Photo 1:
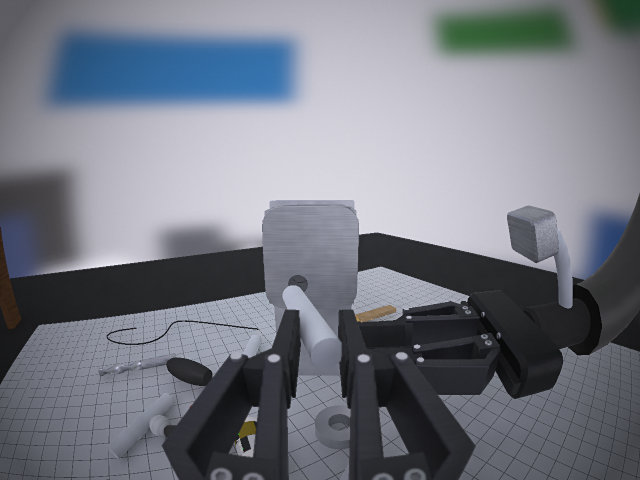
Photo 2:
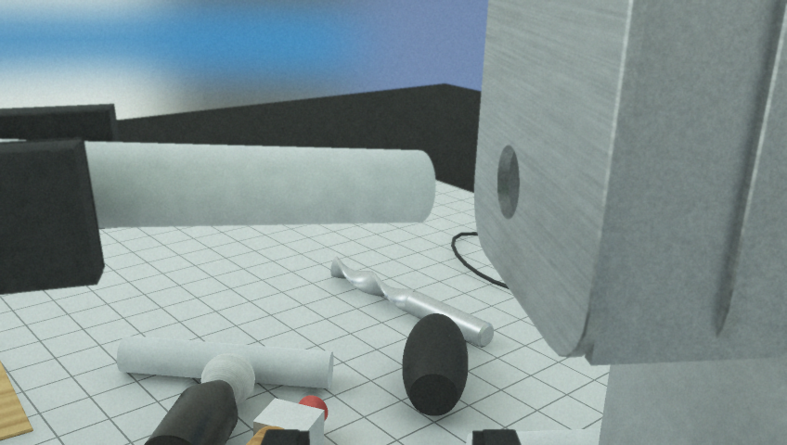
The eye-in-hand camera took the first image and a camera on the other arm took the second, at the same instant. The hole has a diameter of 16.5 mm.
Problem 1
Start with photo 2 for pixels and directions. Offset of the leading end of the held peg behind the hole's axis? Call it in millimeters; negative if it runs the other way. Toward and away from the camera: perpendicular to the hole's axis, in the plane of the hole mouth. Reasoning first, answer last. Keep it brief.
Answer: Photo 2: tip at (418, 186), hole at (507, 182)
Photo 1: tip at (292, 295), hole at (297, 284)
Let g be the gap along the axis, d the offset away from photo 2's camera, and s the offset downward in photo 2
s ≈ 0.8 mm
In photo 2 it looks 19.5 mm out along the axis: 0.96 g + 0.3 d = 19.5
In photo 1 it looks -2.1 mm across the axis (right is positive): -0.87 d + 0.5 s = -2.1
Solving: g = 19.4 mm, d = 2.9 mm
=> 2.9
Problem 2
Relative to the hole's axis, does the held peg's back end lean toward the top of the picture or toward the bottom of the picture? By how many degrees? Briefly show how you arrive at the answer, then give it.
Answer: Tip at (418, 186)
50 mm back along its center line: (189, 185)
If it were straight, that would be at (186, 187)
The difference has a component of 2.6 px toward the top of the picture
At about 4.93 px/mm, that's 2.6 / 4.93 = 0.5 mm
Its back end leans asin(0.5 / 50) = 1° that way, so its tip points toward the bottom of the picture
=> 1 degree up
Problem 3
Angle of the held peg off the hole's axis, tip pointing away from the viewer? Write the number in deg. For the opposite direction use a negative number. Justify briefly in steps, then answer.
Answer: If it were straight, the held peg would be seen about 79° from end-on
It's seen about 63° from end-on
Its back end leans 79 - 63 = 16° toward the viewer, so its tip points away from the viewer
=> 16
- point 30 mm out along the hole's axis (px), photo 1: (294, 298)
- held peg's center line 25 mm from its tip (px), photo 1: (299, 306)
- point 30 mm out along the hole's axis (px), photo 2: (373, 183)
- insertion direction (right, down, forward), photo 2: [0.99, -0.01, 0.16]
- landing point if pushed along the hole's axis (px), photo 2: (504, 186)
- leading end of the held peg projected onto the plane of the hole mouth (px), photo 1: (295, 286)
